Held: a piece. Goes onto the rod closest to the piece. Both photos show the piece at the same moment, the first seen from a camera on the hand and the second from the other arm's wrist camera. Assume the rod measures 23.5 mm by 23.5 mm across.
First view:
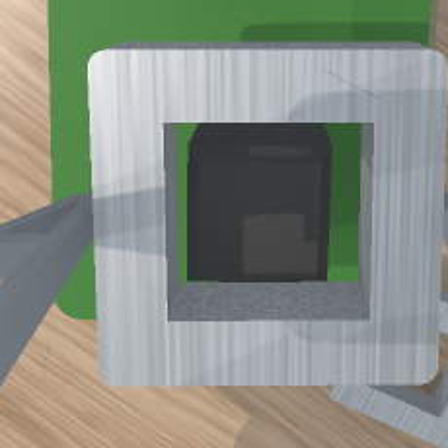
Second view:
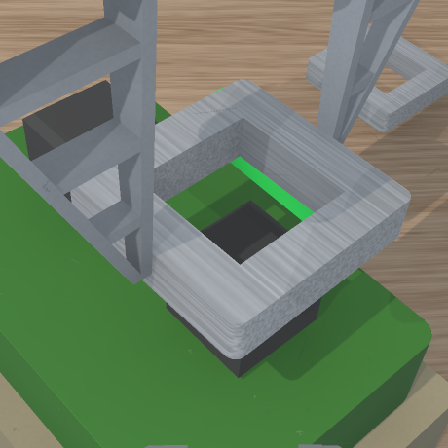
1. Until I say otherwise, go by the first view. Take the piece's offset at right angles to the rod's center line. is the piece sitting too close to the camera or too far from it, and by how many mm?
too close to the camera, 5.2 mm
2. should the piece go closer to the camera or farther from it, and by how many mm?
farther from the camera, 5.2 mm
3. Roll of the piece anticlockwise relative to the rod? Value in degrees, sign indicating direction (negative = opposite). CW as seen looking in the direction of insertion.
1
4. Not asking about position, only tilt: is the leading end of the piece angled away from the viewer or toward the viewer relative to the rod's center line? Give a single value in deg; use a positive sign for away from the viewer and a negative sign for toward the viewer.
0
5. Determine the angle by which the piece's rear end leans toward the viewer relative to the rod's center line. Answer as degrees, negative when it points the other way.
0
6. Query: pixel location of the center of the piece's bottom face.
[269, 195]
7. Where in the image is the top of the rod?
[258, 220]
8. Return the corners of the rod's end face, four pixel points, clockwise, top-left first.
[198, 160], [320, 163], [316, 278], [197, 276]
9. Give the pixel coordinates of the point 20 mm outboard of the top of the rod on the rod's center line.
[254, 282]
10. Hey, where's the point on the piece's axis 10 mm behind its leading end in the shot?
[268, 221]
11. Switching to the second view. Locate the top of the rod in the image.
[248, 251]
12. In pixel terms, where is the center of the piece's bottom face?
[238, 223]
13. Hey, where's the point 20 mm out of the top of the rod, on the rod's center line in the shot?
[257, 180]
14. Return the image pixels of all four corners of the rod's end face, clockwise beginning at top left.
[180, 246], [251, 202], [316, 257], [246, 306]
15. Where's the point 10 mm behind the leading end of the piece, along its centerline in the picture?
[241, 188]
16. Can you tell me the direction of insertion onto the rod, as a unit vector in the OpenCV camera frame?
[-0.08, 0.65, 0.76]
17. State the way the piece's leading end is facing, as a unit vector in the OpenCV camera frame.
[-0.08, 0.65, 0.75]
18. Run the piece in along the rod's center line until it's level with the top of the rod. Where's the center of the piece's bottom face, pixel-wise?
[237, 233]
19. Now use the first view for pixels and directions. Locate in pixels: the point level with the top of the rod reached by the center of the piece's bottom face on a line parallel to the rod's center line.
[269, 189]
